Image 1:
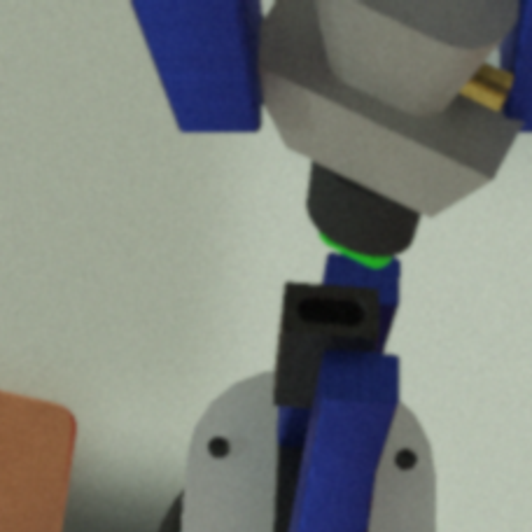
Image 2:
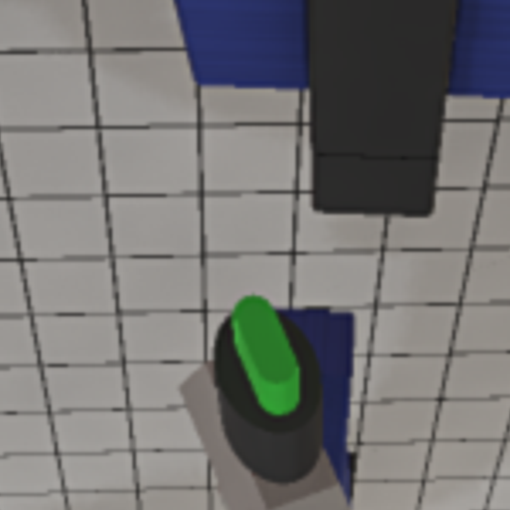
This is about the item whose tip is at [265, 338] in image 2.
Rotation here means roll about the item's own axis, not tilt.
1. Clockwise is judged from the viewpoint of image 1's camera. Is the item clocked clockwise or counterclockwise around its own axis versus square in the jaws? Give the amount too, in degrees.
clockwise, 25 degrees

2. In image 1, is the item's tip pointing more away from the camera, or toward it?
away

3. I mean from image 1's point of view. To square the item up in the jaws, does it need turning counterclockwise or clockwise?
counterclockwise

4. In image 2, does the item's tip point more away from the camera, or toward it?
toward
